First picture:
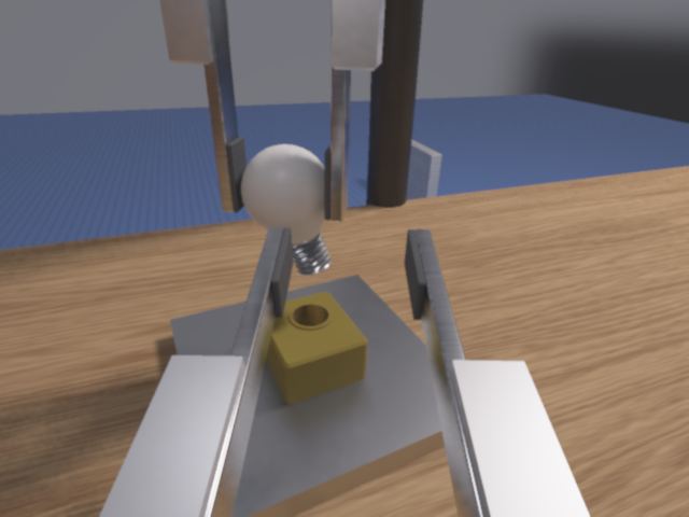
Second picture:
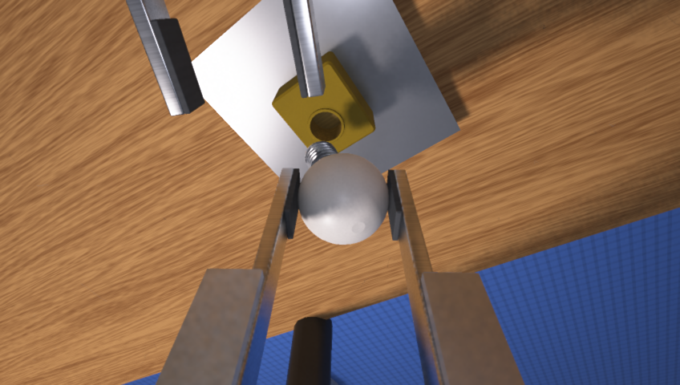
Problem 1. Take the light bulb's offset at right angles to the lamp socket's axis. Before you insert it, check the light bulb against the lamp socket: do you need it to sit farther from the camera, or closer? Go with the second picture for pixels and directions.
Closer

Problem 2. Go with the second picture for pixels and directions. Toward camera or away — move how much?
4 mm toward the camera.

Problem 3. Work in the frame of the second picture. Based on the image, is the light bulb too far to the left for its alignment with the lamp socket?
Yes

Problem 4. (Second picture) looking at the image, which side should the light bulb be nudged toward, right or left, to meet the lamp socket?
right

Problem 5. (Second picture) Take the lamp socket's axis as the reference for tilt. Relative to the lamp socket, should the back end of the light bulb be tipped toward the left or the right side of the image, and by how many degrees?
Toward the left side, 17.9 degrees
